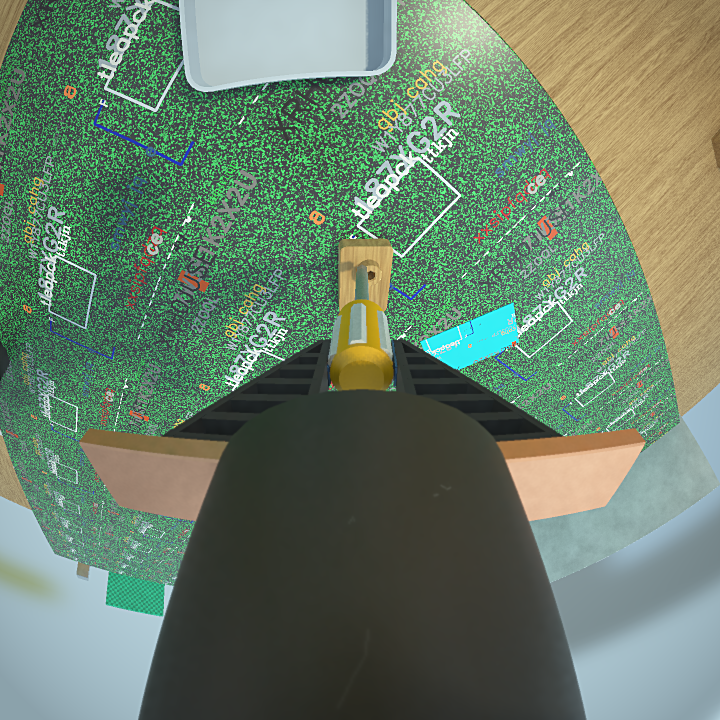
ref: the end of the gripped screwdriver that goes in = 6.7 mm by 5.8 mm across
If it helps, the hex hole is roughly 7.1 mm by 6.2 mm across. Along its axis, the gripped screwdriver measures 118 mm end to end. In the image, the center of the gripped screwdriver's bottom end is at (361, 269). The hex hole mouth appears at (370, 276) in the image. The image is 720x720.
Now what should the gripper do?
Swing the gripped screwdriver's back end 4° right and 16° away from the camera, pivoting on its leading end. Twist it 2° clockwise, as seen from its back end. Shift the gripped screwdriver 4 mm right and 9 mm away from the camera. Then guide it straight in.

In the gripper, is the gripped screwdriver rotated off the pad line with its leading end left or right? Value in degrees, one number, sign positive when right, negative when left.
0

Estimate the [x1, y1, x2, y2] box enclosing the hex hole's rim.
[365, 271, 375, 280]

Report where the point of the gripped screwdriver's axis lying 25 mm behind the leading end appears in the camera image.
(361, 282)

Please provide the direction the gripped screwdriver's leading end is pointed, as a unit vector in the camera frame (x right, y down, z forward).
[0.00, -0.51, 0.86]

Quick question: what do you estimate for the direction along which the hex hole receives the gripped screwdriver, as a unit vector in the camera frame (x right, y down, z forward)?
[-0.14, -0.70, 0.70]

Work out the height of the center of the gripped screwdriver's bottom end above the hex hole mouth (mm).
5

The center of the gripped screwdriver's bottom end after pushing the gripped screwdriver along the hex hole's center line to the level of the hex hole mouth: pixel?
(360, 265)
